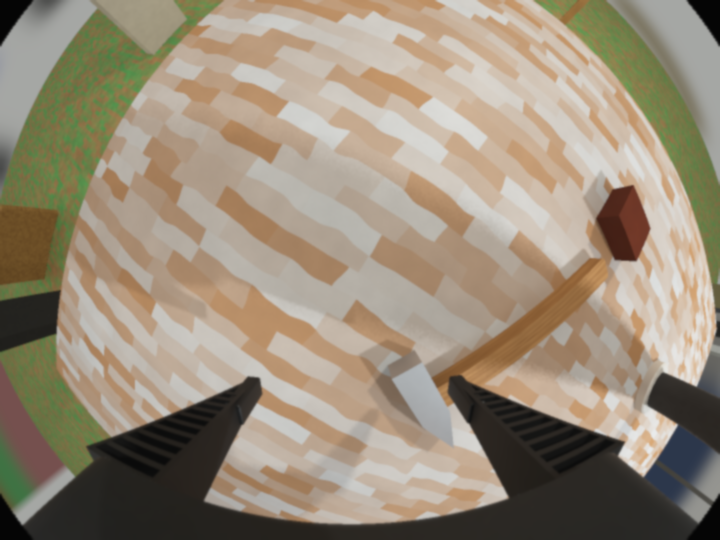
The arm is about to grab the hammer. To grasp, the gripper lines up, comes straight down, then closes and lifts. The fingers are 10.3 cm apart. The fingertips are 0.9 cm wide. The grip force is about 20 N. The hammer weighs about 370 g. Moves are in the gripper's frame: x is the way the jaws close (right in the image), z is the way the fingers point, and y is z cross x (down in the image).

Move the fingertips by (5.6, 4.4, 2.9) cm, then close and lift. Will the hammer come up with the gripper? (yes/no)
no

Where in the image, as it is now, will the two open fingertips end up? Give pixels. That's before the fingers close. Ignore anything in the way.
(361, 421) and (496, 407)

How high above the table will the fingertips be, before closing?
3.3 cm

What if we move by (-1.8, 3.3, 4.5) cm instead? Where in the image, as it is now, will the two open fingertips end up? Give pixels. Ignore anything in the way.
(263, 394) and (400, 396)

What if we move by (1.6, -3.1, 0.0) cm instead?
(283, 335) and (479, 330)

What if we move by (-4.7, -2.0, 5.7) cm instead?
(227, 322) and (361, 325)

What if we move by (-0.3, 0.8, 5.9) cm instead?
(283, 358) and (418, 358)

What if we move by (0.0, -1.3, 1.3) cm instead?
(266, 356) and (442, 355)

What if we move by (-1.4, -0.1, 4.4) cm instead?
(262, 354) and (408, 356)
